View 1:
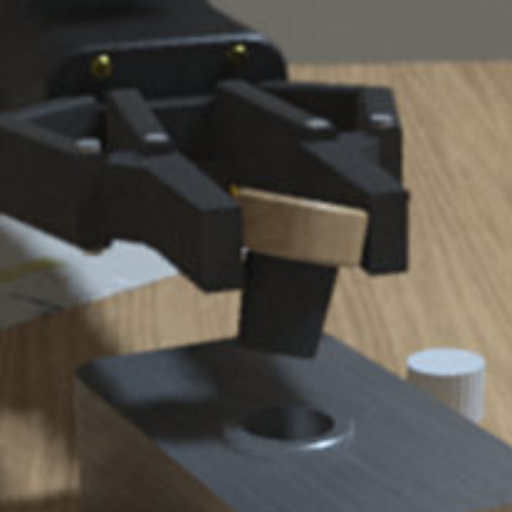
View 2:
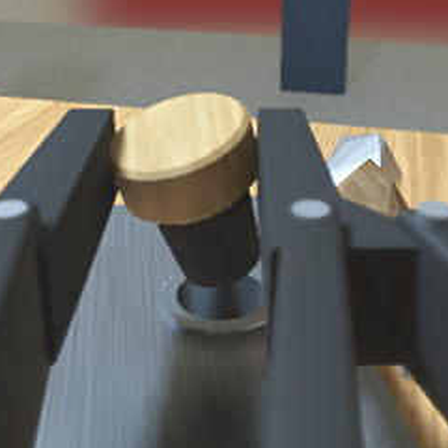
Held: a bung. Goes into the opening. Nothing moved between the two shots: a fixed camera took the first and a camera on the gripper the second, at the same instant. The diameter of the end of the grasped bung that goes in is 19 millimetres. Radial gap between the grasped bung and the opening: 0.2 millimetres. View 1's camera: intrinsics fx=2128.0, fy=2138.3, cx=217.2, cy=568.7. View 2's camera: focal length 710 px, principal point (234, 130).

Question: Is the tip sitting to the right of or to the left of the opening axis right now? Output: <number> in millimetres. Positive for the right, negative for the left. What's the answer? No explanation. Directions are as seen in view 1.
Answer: -2.4
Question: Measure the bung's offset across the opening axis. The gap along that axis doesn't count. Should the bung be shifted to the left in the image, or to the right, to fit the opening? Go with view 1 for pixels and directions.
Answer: It should be shifted to the right.
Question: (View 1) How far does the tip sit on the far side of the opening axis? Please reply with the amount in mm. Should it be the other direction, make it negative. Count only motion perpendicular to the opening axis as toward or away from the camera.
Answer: 6.7
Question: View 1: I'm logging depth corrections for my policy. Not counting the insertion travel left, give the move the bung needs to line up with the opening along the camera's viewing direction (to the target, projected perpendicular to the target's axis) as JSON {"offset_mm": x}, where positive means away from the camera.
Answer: {"offset_mm": -6.7}
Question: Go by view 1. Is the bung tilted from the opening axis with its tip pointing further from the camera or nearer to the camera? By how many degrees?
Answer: Nearer, 14.9°
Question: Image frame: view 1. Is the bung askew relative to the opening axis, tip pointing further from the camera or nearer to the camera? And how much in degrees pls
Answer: Nearer, 14.9°
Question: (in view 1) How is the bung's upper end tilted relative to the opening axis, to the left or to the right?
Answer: Right
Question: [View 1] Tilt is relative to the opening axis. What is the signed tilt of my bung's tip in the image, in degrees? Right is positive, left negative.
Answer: -11.0°
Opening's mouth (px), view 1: (287, 423)
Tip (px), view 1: (275, 351)
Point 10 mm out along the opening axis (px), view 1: (287, 376)
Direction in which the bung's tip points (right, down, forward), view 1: [-0.18, 0.97, 0.17]
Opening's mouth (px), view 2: (221, 293)
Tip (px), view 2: (221, 257)
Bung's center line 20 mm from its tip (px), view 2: (192, 177)
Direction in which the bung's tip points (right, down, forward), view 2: [0.26, 0.83, 0.50]
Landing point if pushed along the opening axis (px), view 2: (222, 313)
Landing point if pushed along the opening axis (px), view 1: (275, 412)
